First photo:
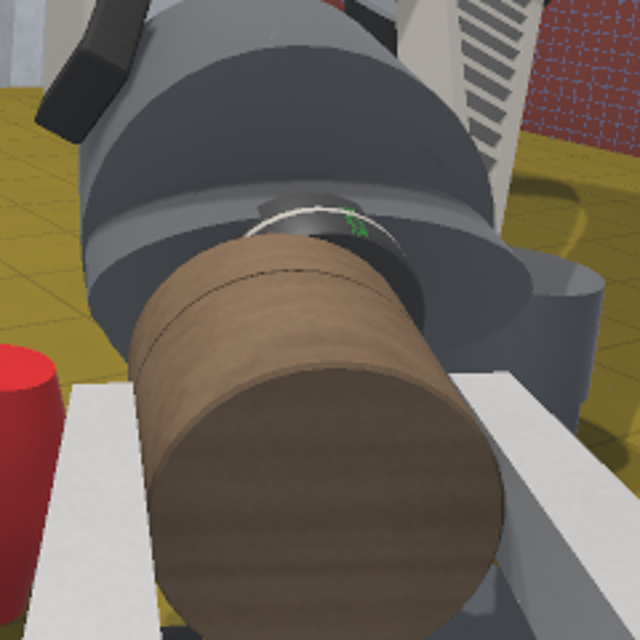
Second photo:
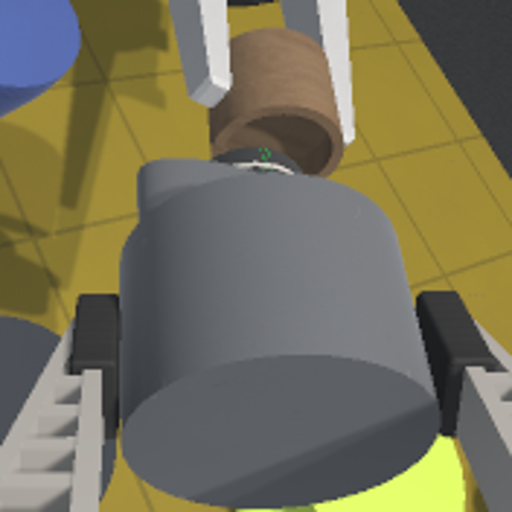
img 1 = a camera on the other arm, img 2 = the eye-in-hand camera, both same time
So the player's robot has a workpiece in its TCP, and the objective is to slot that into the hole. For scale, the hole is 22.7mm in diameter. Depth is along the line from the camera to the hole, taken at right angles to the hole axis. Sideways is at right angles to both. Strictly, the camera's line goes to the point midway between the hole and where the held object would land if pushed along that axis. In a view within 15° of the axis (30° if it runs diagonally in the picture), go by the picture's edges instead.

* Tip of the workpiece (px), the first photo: (323, 325)
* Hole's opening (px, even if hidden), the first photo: (270, 365)
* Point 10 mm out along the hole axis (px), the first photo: (253, 317)
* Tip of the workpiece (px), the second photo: (247, 184)
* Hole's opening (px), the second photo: (277, 153)
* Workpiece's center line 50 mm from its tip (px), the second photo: (275, 411)
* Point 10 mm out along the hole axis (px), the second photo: (282, 189)
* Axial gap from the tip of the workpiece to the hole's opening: 10.8 mm
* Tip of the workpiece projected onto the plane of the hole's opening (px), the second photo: (243, 145)
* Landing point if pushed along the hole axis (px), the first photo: (348, 378)
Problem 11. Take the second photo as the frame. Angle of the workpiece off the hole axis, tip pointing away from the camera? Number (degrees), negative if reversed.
1
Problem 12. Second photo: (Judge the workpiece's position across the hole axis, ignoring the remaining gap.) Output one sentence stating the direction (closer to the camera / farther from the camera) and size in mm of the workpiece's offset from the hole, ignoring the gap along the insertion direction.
The workpiece is 3.7 mm closer to the camera.
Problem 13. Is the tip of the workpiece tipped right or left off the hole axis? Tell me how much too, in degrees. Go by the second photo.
Left, 1°
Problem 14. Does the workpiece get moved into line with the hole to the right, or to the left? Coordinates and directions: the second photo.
right
